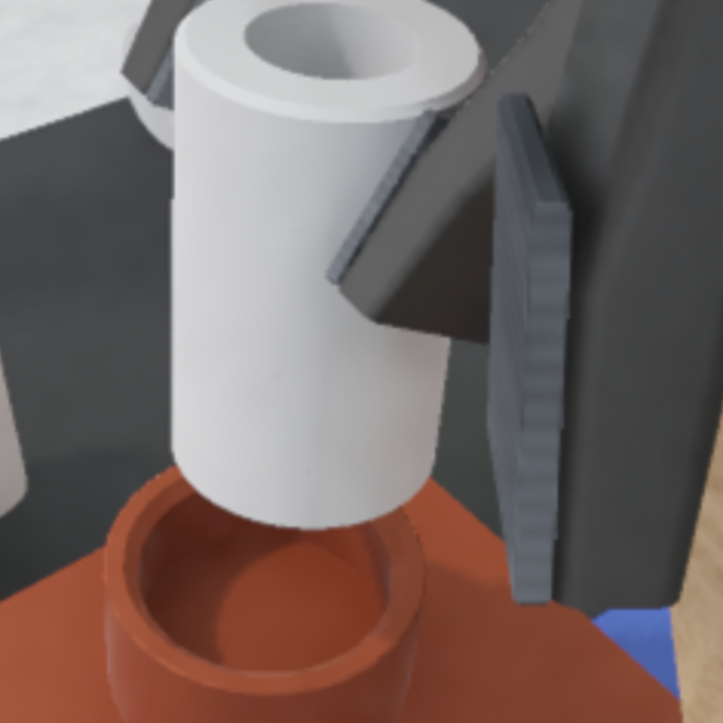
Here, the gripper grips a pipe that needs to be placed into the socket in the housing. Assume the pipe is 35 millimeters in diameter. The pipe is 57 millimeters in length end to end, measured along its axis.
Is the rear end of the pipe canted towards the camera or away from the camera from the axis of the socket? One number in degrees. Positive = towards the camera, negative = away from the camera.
-7
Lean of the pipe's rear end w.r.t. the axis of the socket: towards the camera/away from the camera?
Away
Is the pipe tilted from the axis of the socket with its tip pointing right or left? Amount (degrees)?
0 degrees
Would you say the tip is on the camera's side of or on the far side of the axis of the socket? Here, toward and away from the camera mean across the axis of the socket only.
Far side
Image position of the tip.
[304, 441]
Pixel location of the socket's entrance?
[266, 561]
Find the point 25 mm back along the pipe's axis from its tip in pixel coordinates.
[315, 283]
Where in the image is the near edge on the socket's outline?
[258, 663]
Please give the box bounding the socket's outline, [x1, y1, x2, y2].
[137, 468, 393, 664]
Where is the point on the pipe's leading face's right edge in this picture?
[434, 450]
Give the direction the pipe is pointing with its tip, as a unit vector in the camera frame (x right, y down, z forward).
[-0.08, 0.76, 0.64]
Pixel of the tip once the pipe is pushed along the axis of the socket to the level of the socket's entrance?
[295, 547]
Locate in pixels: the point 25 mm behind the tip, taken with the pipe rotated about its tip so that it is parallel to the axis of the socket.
[316, 299]
